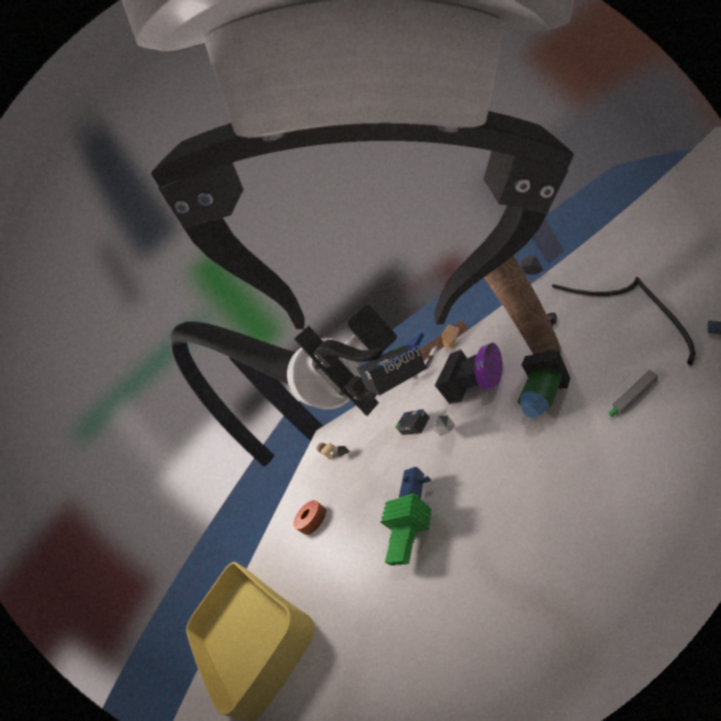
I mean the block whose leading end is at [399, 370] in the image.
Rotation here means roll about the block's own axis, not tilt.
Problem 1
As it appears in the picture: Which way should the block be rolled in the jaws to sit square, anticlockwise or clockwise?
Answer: Anticlockwise
